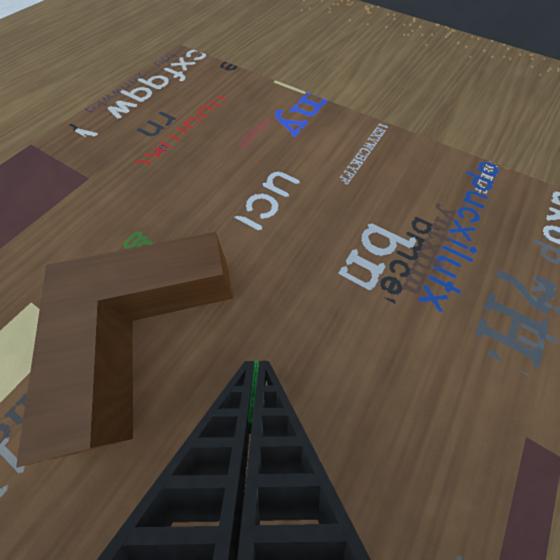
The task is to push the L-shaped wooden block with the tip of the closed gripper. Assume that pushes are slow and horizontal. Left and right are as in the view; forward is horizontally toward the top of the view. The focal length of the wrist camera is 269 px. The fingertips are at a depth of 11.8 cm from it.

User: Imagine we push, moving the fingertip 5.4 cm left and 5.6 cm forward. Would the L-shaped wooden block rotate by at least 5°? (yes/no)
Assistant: yes
